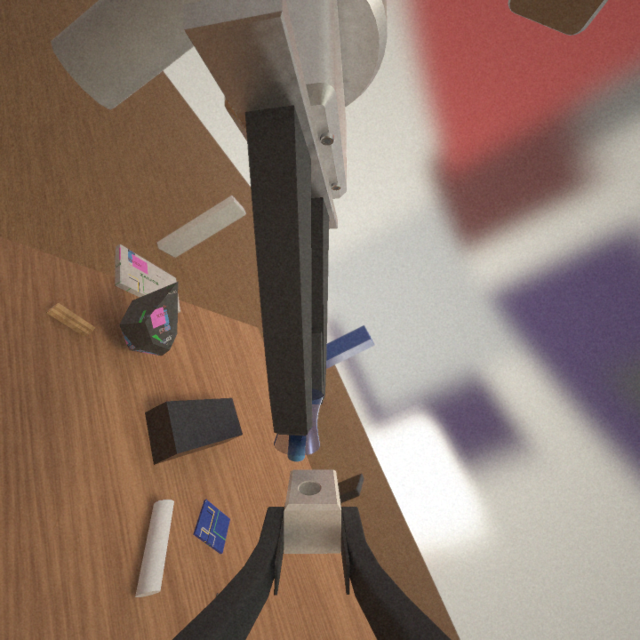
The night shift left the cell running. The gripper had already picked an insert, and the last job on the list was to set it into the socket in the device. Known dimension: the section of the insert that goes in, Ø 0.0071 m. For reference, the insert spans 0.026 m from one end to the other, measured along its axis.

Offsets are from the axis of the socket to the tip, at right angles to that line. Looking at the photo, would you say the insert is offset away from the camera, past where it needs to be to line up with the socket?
Yes
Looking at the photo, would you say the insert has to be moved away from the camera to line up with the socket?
No
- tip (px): [296, 457]
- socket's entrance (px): [309, 487]
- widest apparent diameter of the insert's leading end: 17 px
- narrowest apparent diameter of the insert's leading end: 9 px
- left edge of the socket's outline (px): [298, 487]
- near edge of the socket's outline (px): [309, 494]
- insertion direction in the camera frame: [-0.01, 1.00, 0.01]
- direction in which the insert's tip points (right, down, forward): [-0.07, 1.00, 0.02]
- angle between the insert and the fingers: 5°
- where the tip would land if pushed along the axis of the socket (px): [296, 473]
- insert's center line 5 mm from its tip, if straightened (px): [296, 445]
